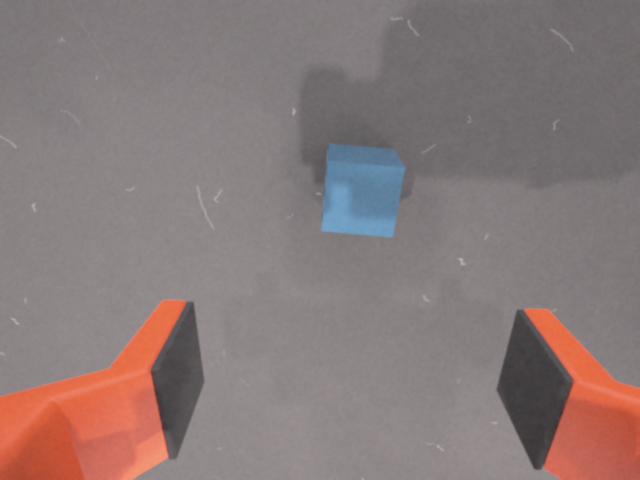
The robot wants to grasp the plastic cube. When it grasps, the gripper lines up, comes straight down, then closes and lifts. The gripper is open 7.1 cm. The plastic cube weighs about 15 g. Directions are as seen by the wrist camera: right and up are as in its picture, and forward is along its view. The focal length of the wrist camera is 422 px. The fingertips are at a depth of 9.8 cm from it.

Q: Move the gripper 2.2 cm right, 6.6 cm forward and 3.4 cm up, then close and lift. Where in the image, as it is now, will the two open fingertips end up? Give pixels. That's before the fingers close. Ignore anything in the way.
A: (305, 214) and (487, 218)

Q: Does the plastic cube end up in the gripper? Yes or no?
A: Yes

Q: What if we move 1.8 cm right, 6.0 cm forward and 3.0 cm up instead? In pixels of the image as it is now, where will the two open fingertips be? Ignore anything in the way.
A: (293, 224) and (483, 229)

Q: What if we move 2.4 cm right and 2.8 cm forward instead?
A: (308, 320) and (546, 326)

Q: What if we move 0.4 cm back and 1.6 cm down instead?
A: (195, 419) and (512, 428)

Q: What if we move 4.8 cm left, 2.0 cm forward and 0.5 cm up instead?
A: (47, 309) and (300, 315)

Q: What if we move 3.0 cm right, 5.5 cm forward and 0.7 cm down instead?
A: (325, 326) and (521, 331)

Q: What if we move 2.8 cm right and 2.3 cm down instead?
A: (320, 443) and (627, 451)
